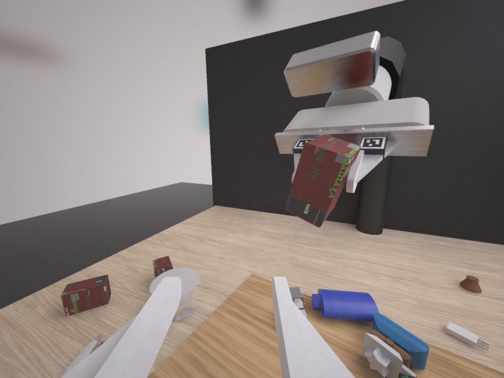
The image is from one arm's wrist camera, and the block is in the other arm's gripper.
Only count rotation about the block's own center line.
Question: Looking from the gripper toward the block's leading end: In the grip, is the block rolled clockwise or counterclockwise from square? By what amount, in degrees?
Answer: counterclockwise, 18.3°

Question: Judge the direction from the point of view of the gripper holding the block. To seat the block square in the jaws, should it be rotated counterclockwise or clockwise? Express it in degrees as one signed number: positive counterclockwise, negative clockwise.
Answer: -18.3

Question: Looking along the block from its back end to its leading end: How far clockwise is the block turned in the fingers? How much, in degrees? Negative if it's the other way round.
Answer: -18.3
